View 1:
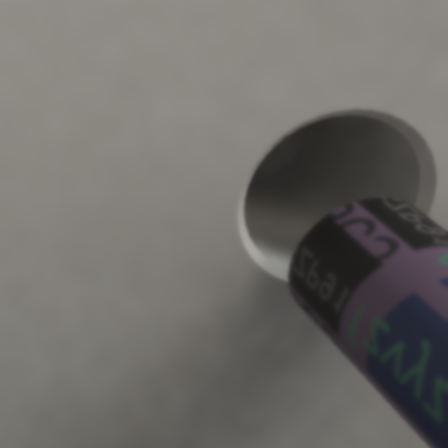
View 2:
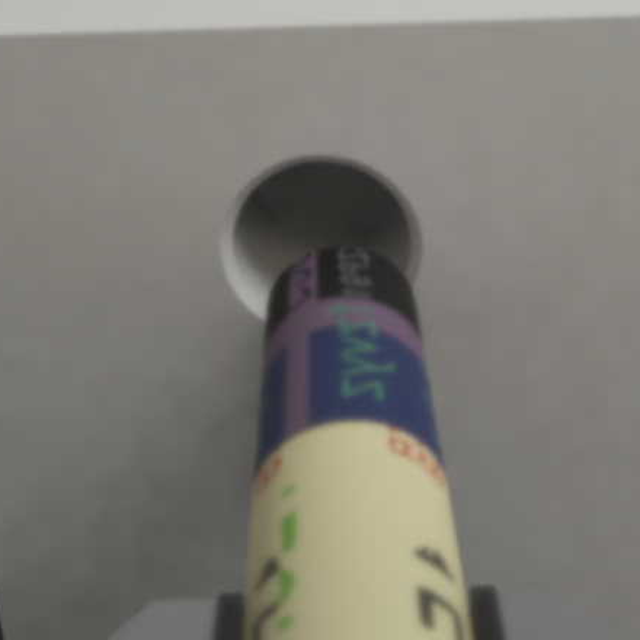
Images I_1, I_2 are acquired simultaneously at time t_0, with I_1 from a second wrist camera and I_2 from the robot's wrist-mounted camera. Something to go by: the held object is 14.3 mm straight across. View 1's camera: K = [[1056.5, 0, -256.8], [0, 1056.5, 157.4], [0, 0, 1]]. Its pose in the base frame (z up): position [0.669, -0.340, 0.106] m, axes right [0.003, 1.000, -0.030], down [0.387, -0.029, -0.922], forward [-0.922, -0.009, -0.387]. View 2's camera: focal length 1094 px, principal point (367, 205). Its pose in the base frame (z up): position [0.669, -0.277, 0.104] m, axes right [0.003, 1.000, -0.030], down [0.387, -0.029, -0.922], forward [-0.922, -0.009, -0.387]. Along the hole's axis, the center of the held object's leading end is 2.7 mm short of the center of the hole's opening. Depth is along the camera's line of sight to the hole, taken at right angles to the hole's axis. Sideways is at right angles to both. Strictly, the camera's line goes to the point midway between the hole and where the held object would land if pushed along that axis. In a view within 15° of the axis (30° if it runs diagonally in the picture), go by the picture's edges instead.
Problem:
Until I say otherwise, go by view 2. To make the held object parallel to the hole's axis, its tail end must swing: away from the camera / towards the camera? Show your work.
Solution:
If it were straight, the held object would be seen about 28° from end-on
It's seen about 31° from end-on
Its tail end leans 31 - 28 = 3° away from the camera, so its tip points towards the camera
So: towards
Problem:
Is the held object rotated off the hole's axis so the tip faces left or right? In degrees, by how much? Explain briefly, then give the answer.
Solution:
Tip at (341, 311)
30 mm back along its center line: (351, 532)
If it were straight, that would be at (333, 515)
The difference has a component of 19.6 px right
At about 14.22 px/mm, that's 19.6 / 14.22 = 1.4 mm
Its tail end leans asin(1.4 / 30) = 3° that way, so its tip points left
So: left, 3 degrees
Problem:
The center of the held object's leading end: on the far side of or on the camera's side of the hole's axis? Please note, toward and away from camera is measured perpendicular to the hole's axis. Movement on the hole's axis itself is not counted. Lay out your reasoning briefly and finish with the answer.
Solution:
View 2: tip at (341, 311), hole at (321, 249)
View 1: tip at (358, 259), hole at (336, 200)
Let g be the gap along the axis, d the offset away from view 2's camera, and s the offset to the right in view 2
s ≈ 2.2 mm
In view 2 it looks 5.7 mm out along the axis: 0.43 g + 0.9 d - 0.02 s = 5.7
In view 1 it looks 5.3 mm out along the axis: 0.62 g + 0.43 d + 0.66 s = 5.3
Solving: g = 2.7 mm, d = 5.1 mm
So: far side
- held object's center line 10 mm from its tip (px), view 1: (421, 317)
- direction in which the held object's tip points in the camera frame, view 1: [-0.05, -0.43, 0.90]
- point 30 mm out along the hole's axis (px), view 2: (306, 430)
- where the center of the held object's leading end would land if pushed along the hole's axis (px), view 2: (342, 298)
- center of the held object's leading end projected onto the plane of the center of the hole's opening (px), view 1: (344, 247)
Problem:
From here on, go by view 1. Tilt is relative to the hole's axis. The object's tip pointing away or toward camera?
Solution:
toward
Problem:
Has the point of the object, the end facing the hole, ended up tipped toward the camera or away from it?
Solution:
Toward the camera
